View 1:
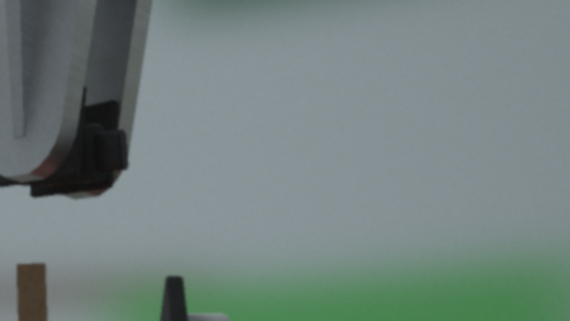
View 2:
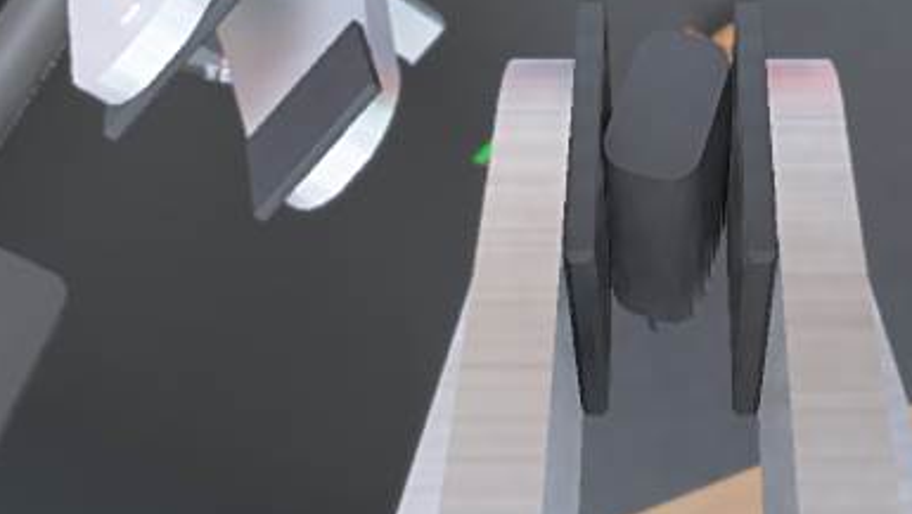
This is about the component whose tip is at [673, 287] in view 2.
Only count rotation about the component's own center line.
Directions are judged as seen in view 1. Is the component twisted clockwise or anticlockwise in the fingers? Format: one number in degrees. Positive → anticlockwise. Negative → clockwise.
16

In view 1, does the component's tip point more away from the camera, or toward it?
Toward

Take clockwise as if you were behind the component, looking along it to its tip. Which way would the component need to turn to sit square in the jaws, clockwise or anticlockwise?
Anticlockwise

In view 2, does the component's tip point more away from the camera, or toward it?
Away

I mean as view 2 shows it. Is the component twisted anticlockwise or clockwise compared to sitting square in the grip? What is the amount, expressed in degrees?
Clockwise, 16 degrees
